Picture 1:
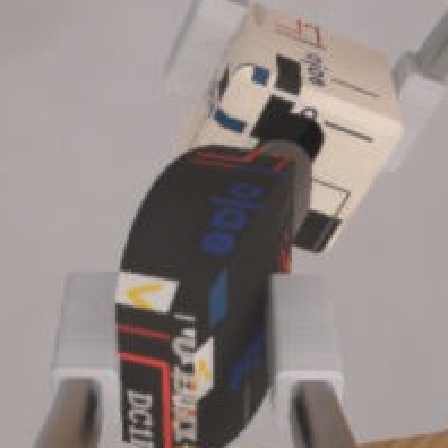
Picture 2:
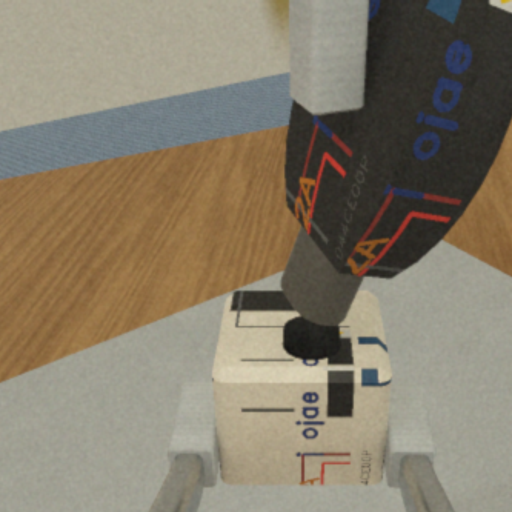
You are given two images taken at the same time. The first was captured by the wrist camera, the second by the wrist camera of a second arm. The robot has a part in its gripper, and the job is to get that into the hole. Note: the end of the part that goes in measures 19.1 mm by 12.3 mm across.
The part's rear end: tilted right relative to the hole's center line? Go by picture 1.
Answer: no

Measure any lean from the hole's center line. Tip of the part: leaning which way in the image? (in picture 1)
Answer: Right

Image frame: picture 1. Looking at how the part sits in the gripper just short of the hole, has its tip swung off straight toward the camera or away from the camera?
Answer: Its tip has swung 10° away from the camera.

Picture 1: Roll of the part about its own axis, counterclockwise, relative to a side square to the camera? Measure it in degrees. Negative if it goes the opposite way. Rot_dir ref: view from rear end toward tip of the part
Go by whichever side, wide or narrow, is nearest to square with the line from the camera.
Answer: 26

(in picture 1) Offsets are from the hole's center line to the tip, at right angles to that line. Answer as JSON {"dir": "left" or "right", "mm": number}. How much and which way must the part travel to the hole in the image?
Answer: {"dir": "right", "mm": 0.9}

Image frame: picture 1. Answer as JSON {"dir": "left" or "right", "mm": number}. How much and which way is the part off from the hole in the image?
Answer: {"dir": "left", "mm": 0.9}

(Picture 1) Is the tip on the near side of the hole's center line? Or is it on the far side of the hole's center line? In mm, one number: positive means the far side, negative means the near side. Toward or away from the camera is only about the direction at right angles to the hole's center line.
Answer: 1.8

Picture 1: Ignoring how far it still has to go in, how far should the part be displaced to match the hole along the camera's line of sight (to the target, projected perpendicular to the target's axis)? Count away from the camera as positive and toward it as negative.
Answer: -1.8 mm

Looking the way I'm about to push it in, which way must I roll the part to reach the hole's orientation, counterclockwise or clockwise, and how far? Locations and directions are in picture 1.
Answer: Clockwise, 24°.

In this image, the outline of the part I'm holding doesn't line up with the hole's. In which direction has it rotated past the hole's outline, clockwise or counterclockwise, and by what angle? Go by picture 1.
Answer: Counterclockwise, 24°.
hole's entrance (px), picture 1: [286, 151]
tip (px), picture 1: [283, 180]
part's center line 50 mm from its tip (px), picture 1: [201, 311]
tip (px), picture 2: [311, 301]
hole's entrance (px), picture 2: [311, 336]
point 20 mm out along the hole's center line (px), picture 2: [312, 253]
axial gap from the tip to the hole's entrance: 7.7 mm
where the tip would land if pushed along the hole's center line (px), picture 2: [311, 331]
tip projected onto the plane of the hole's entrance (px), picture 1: [282, 159]
